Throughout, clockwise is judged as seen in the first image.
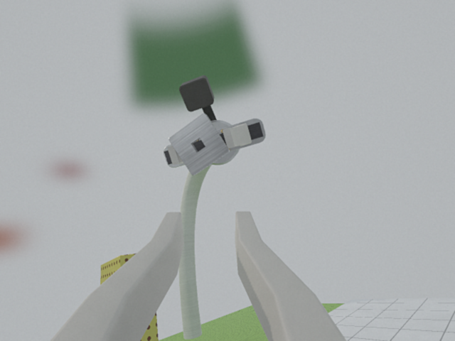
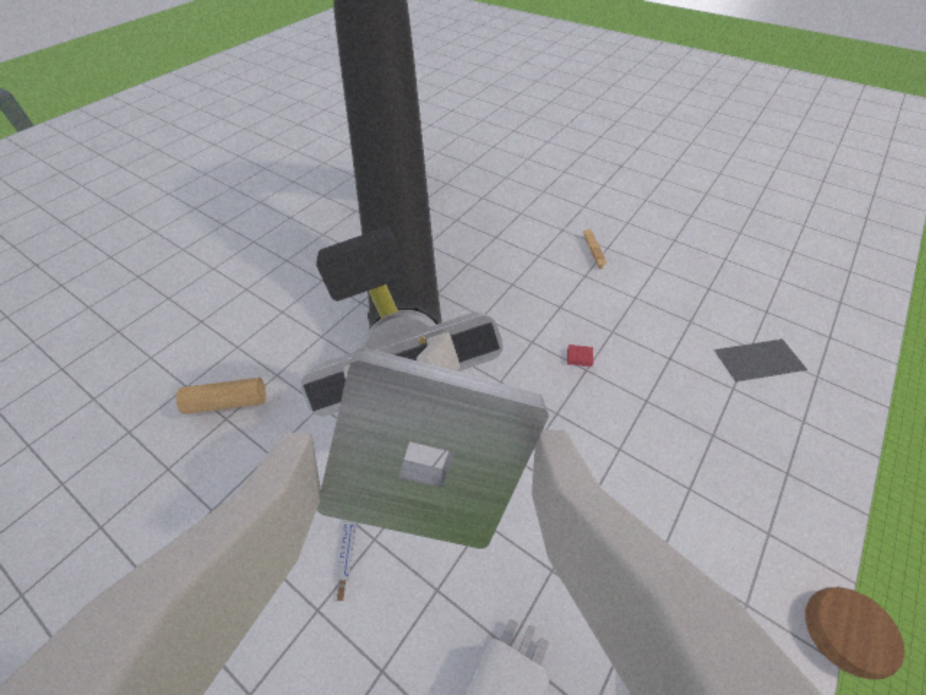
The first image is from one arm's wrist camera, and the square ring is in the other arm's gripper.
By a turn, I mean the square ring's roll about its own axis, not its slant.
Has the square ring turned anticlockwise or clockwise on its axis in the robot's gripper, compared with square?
Anticlockwise

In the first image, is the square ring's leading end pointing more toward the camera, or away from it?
Toward

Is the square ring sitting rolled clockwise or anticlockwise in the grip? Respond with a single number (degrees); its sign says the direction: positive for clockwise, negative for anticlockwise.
-17
